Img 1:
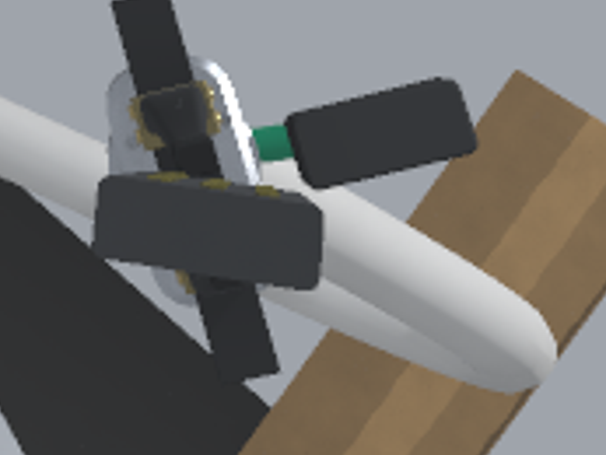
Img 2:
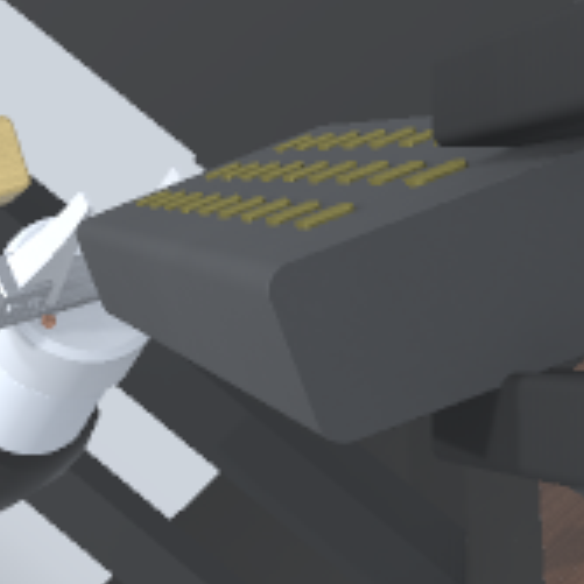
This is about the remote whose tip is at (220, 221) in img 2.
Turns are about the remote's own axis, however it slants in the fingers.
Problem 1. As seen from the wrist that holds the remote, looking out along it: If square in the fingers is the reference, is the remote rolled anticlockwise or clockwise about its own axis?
anticlockwise
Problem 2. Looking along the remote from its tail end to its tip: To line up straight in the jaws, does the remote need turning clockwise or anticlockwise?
clockwise
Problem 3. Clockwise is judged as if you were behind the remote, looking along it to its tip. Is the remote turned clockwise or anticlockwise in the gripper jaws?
anticlockwise
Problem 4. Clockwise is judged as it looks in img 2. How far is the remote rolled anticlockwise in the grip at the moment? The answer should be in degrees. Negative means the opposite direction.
+22
